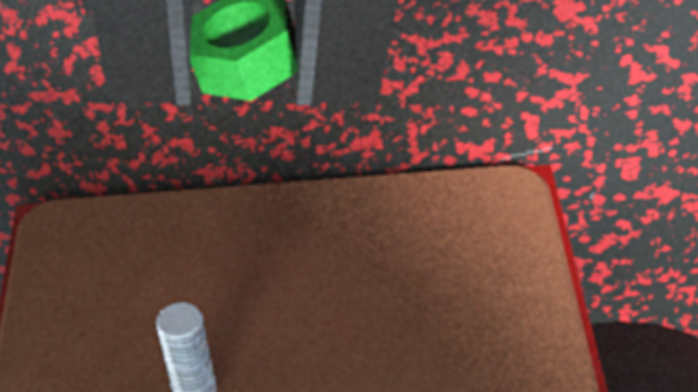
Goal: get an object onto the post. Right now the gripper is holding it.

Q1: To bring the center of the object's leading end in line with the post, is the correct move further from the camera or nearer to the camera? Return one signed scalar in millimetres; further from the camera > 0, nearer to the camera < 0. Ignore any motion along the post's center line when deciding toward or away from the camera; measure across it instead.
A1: 5.3
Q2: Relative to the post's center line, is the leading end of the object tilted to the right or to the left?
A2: Right
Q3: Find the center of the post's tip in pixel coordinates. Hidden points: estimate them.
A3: (179, 319)
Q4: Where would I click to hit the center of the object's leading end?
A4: (251, 66)
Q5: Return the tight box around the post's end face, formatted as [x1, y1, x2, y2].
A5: [156, 302, 201, 336]
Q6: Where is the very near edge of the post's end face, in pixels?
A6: (181, 336)
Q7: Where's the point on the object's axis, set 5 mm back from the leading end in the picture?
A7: (236, 25)
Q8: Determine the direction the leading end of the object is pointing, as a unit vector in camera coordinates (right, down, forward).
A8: [0.28, 0.62, 0.73]
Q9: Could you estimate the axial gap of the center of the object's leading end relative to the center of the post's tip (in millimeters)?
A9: 40.8 mm
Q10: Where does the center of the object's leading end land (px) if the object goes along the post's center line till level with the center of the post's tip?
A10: (283, 334)
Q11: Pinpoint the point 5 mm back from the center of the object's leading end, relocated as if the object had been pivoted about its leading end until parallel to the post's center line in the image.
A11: (245, 23)
